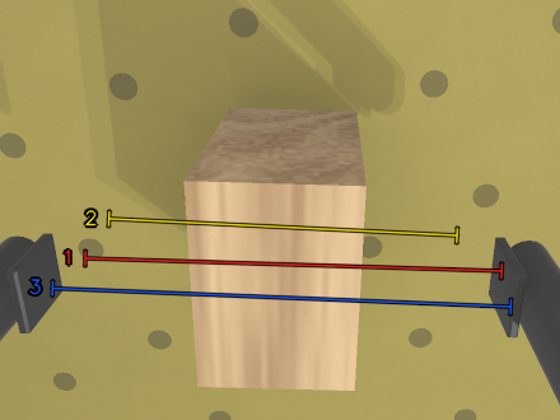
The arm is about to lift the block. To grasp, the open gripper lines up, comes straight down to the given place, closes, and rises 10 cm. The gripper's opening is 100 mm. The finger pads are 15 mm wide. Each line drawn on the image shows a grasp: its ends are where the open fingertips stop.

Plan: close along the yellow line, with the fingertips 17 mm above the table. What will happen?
It's held firmly, and lifts cleanly.
